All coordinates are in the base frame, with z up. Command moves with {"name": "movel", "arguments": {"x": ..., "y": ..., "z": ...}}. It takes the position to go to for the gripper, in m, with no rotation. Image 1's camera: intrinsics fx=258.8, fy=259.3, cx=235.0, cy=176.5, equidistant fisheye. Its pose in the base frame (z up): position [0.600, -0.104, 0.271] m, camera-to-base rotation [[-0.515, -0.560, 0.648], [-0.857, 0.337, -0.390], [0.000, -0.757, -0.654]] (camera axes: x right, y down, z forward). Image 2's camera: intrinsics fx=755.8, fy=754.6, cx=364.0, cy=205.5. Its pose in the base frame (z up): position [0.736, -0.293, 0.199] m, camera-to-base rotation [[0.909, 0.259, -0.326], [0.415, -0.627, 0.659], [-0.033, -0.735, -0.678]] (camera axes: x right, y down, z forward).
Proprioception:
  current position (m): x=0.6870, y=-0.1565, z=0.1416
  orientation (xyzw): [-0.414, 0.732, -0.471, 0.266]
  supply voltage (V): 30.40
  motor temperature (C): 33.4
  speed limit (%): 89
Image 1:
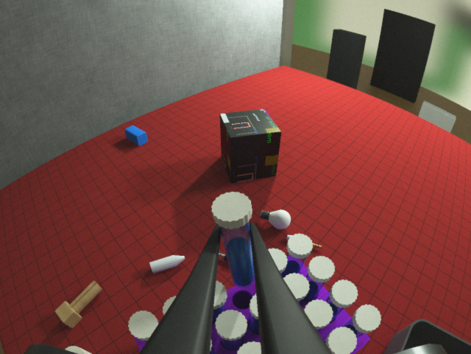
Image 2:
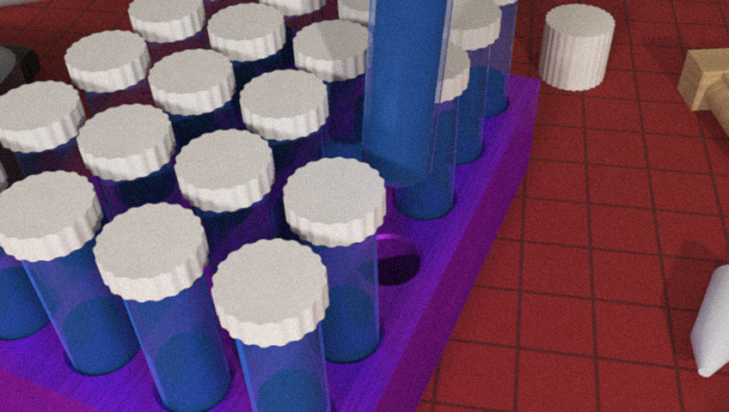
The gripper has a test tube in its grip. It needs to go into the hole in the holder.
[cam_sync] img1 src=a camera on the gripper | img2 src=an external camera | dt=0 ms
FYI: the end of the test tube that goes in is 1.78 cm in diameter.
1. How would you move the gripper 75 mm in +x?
{"name": "movel", "arguments": {"x": 0.7620, "y": -0.1565, "z": 0.1416}}
